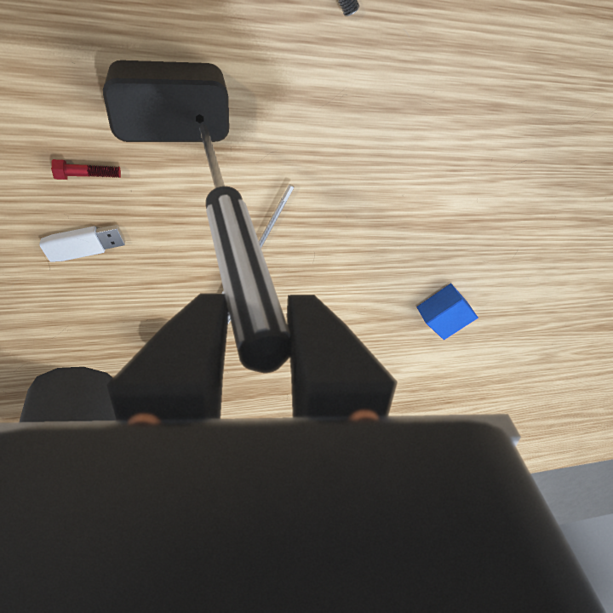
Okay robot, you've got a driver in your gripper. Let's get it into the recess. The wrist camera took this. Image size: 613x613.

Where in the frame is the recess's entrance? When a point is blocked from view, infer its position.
(199, 119)

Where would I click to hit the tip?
(203, 128)

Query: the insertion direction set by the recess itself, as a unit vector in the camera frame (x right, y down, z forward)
[-0.22, -0.69, 0.69]

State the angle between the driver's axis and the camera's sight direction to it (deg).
23°

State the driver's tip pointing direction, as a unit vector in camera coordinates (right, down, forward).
[-0.27, -0.68, 0.68]

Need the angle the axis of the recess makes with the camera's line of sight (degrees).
21°

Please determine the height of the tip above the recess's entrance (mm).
6 mm

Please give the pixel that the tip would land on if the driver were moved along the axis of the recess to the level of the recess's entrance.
(202, 122)

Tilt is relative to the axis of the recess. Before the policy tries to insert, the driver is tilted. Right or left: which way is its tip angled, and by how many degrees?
Left, 3 degrees

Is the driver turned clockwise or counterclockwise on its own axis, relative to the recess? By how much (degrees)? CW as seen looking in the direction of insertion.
Unclear from this view: somewhere between 10° clockwise and 18° counterclockwise. A closer look or another angle would help.

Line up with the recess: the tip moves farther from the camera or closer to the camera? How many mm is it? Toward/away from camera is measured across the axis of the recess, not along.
closer, 2 mm

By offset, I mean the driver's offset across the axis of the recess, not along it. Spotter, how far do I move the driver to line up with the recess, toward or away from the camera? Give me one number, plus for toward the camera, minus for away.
+2 mm

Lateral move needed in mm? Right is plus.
-1 mm

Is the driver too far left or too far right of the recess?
right

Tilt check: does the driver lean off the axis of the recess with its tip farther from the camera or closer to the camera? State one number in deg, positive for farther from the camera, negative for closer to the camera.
0
